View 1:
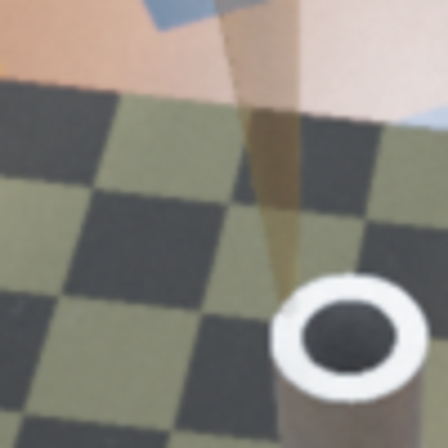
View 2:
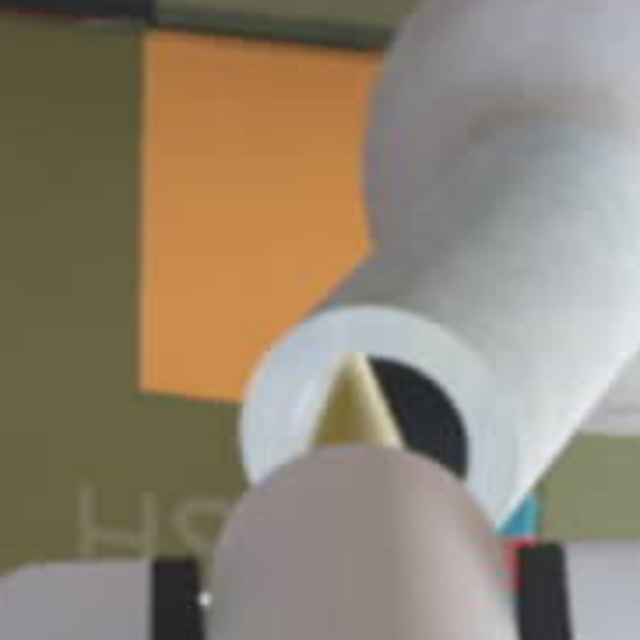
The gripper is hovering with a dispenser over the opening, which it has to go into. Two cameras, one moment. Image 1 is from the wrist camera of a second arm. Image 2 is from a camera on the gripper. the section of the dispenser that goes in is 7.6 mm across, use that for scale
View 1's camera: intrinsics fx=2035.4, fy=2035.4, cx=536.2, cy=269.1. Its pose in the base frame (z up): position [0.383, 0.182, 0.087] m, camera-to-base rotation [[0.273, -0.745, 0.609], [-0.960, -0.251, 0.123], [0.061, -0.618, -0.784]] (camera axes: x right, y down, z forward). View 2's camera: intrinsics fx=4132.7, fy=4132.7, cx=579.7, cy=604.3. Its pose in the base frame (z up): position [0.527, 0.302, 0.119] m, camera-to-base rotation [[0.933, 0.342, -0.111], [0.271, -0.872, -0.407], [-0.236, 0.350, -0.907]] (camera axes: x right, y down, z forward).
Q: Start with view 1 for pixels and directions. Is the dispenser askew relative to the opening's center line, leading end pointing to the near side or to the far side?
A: Near side

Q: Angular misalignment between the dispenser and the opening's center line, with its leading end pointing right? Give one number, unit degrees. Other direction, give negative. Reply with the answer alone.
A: 3

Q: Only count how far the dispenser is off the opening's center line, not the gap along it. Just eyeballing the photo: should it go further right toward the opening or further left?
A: It should go further right.

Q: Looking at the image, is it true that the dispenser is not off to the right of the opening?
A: Yes

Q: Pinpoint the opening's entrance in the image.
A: [349, 336]

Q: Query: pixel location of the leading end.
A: [289, 312]

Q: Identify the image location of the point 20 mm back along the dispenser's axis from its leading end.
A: [270, 128]

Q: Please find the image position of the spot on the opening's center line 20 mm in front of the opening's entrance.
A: [346, 202]

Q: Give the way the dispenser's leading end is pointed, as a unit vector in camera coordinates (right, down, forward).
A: [0.02, 0.82, 0.57]

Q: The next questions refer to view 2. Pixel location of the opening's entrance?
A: [379, 445]

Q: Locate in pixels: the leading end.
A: [350, 363]

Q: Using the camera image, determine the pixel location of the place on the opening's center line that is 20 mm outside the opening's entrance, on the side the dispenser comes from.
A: [257, 583]

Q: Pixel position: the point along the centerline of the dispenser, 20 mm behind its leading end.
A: [354, 469]

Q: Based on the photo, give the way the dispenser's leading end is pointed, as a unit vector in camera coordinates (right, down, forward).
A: [-0.06, -0.29, 0.95]

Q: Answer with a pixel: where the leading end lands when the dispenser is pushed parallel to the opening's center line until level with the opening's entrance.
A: [372, 340]

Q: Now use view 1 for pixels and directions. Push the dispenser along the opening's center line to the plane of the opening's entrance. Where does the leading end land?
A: [290, 337]
